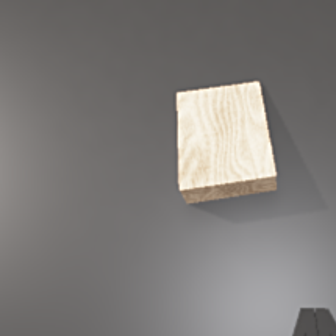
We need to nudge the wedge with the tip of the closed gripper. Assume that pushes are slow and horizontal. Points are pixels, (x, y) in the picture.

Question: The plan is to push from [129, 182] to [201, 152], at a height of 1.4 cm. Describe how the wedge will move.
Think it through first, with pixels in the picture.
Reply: In the picture, it goes mostly right.
The center of mass is at [225, 148]. Projected to the push's height, it's at [224, 143].
The push's line passes through the center of mass.
Pushing right, through the center of mass, slides it with almost no turn.
Answer: It slides along with almost no turn.
